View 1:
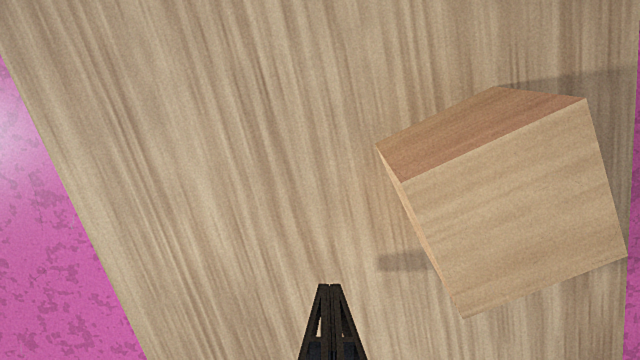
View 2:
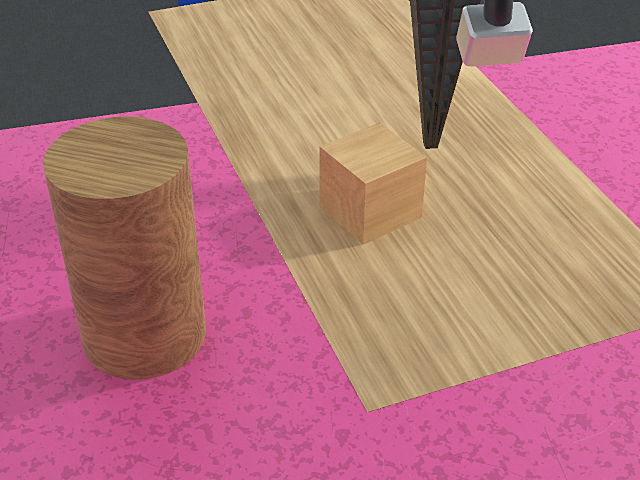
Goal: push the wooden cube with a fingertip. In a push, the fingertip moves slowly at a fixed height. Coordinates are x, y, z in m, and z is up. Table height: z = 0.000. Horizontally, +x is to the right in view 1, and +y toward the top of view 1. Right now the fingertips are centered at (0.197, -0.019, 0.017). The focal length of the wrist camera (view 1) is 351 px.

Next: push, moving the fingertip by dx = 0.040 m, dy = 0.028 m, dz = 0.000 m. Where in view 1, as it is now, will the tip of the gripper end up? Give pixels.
(447, 222)

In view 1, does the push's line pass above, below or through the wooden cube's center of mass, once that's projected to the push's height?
Below it

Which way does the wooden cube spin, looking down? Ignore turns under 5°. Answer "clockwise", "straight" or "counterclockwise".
counterclockwise
